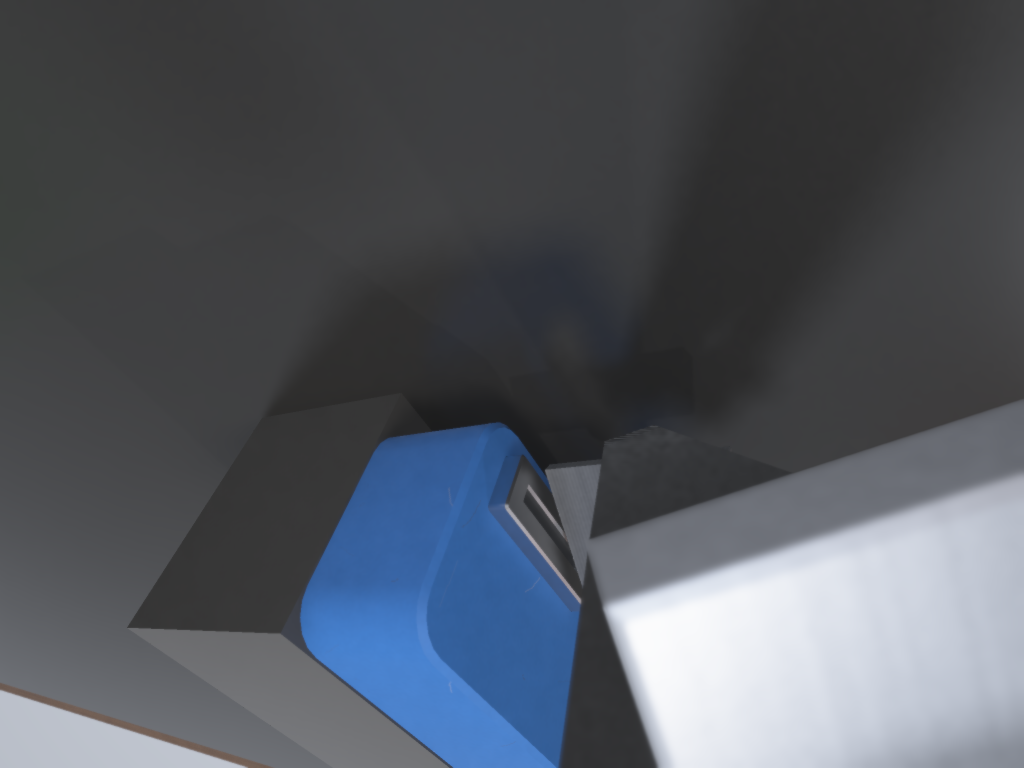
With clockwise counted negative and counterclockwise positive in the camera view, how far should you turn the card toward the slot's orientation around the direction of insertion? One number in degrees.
+25.7°
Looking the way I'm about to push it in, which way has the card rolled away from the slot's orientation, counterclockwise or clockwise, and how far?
Clockwise, 25.7°.
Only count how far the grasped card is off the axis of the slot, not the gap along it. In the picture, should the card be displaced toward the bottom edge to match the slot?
Yes
